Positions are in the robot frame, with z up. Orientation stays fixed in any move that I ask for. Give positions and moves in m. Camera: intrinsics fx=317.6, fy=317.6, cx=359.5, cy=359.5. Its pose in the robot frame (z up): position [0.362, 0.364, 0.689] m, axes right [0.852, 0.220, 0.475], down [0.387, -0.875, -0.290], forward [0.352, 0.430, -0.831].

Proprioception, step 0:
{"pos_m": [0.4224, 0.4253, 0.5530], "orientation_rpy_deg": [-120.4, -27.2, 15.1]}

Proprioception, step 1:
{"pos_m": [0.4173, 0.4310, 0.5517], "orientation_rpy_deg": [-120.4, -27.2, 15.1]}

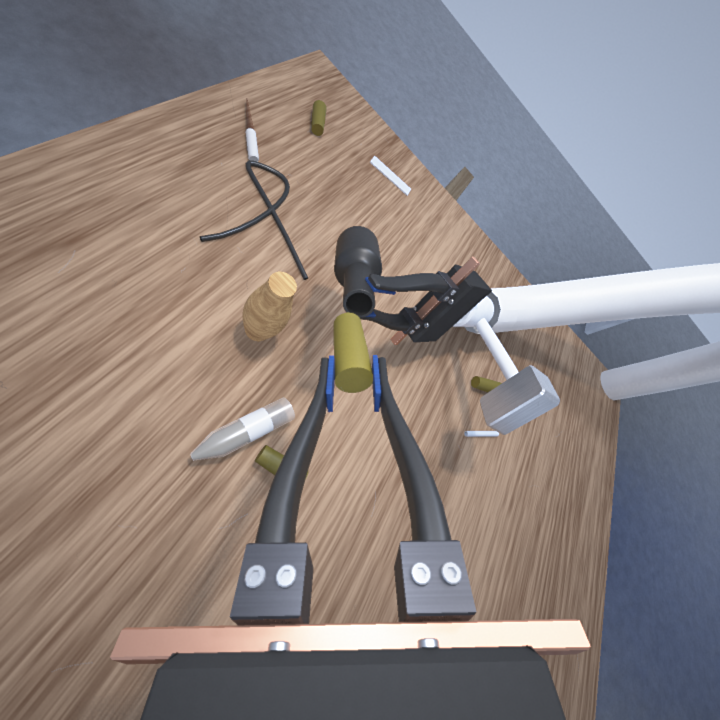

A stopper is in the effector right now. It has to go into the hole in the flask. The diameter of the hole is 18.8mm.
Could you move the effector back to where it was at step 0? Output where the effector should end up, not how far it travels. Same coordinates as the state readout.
[0.4224, 0.4253, 0.5530]

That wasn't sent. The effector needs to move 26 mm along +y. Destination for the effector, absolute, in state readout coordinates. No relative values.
[0.4173, 0.4570, 0.5517]

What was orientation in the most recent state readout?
[-120.4, -27.2, 15.1]
